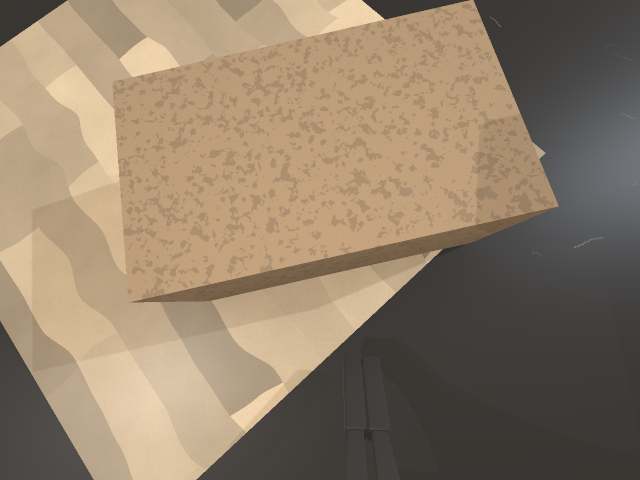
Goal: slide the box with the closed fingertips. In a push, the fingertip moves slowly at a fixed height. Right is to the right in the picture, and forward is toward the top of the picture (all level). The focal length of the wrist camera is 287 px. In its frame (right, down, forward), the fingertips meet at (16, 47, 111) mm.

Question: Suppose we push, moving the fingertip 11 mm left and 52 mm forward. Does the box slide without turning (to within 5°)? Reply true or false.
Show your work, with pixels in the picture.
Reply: The push goes from (360, 361) to (332, 232).
In the picture, it goes mostly up.
The center of mass is at (319, 174). Projected to the push's height, it's at (321, 188).
The push's line passes through the center of mass.
Pushing up, through the center of mass, slides it with almost no turn.
Answer: true
